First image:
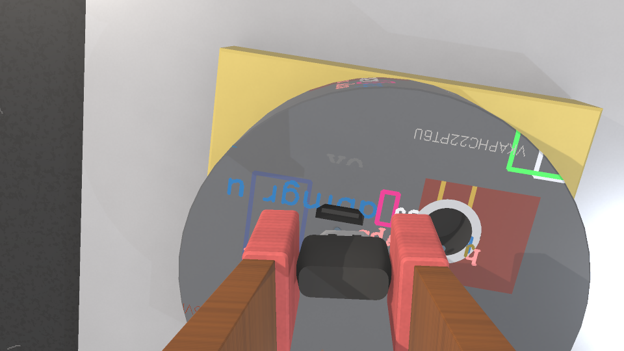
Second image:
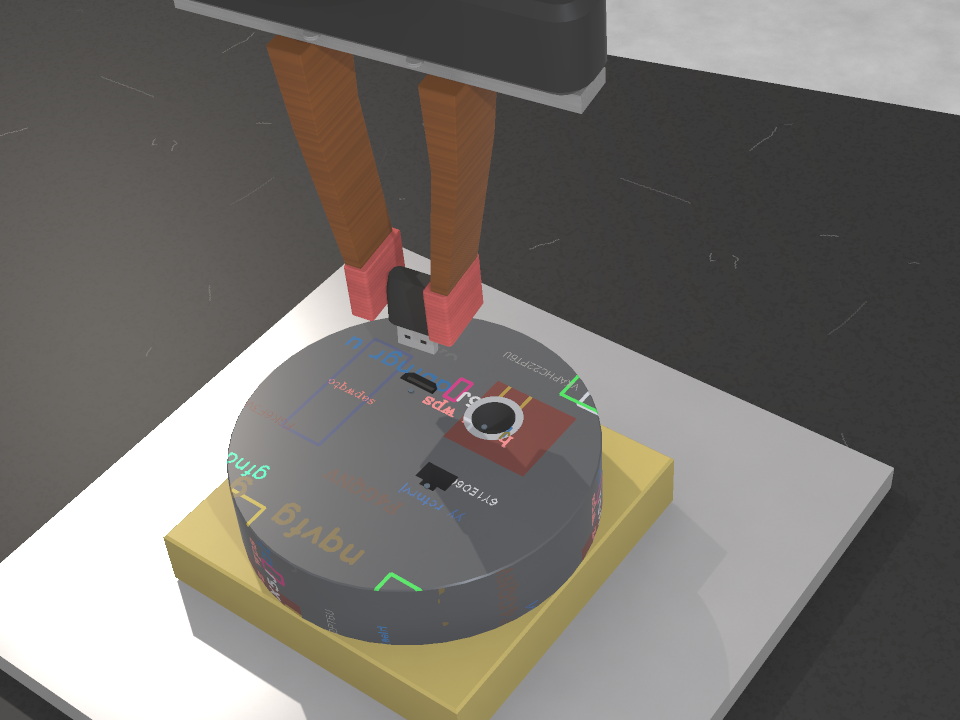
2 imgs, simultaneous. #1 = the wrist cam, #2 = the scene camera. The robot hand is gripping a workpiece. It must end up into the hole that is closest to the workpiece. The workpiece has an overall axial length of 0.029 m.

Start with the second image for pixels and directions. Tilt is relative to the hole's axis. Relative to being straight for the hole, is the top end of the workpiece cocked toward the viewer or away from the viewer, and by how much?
Away from the viewer, 3.9°

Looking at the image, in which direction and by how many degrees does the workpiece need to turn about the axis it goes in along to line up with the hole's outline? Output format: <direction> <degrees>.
clockwise 8.5

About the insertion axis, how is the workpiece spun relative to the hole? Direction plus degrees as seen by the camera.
CCW 8.5°

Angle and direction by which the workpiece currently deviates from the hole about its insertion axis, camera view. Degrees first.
8.5° counterclockwise

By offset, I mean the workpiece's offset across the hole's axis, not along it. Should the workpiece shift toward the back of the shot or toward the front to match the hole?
Toward the back

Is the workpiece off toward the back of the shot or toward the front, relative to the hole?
Toward the front

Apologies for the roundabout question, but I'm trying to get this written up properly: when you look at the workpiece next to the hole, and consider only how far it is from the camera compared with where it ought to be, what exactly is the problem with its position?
It's too close to the camera

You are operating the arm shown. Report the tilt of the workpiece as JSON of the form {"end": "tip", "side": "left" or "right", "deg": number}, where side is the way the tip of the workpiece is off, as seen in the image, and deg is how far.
{"end": "tip", "side": "left", "deg": 2.5}

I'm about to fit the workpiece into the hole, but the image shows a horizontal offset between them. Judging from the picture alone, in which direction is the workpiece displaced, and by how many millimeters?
Right, 1 mm.
